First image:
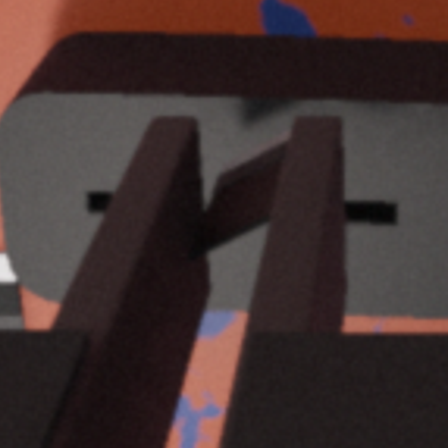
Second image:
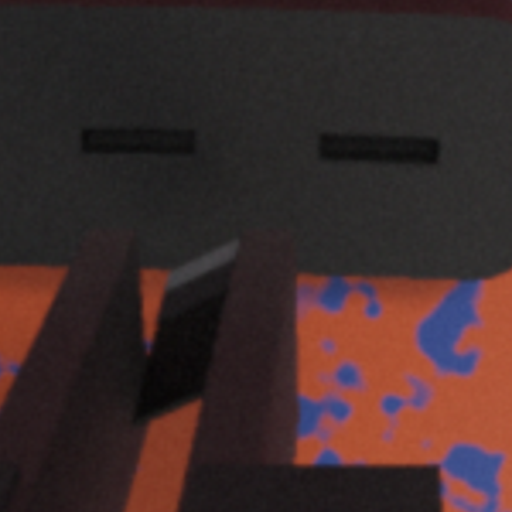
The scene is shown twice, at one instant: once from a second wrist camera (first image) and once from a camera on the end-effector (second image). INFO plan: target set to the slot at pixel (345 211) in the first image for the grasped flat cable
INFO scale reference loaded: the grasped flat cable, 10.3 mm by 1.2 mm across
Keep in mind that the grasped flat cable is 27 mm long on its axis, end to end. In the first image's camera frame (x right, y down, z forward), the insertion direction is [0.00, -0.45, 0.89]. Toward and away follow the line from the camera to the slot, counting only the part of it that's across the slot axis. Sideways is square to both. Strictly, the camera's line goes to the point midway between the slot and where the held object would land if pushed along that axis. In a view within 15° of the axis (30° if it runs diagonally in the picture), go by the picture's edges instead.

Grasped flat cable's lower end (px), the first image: x=266, y=147
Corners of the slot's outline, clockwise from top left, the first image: x=295, y=200, x=396, y=204, x=395, y=223, x=295, y=219
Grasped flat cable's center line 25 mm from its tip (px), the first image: x=238, y=227
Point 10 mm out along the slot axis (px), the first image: x=340, y=253
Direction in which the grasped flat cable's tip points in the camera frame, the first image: [-0.01, -0.34, 0.94]
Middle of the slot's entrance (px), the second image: x=137, y=143
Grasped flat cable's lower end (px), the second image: x=215, y=256
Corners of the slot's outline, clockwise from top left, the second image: x=80, y=130, x=194, y=132, x=194, y=156, x=81, y=153
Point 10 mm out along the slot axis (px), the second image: x=121, y=172
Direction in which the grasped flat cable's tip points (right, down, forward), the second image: [0.00, -0.51, 0.86]
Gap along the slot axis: 5.1 mm
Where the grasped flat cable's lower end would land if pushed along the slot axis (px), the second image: x=220, y=239
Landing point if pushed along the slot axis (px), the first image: x=271, y=129
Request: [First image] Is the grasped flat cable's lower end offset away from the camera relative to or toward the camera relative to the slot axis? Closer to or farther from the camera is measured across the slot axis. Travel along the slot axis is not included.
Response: Toward
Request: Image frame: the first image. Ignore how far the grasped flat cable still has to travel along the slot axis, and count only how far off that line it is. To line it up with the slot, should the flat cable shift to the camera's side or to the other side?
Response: the other side
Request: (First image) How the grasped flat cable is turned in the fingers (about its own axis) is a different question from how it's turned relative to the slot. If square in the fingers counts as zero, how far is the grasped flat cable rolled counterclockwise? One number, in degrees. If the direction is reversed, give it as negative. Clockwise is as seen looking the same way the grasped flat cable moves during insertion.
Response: 27
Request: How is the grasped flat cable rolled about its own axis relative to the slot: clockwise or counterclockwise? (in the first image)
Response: Counterclockwise
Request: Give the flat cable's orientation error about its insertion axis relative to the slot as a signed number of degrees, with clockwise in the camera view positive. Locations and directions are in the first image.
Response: -30°
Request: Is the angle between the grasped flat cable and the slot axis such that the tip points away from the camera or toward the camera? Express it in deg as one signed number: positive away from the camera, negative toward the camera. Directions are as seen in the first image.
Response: 7
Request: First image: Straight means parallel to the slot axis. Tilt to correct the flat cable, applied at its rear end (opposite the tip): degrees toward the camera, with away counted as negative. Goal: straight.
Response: -7°
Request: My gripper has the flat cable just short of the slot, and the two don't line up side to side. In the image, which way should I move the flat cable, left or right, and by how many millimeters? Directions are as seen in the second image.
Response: Left, 11.7 mm
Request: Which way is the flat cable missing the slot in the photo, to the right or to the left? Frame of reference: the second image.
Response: It's missing it to the right.
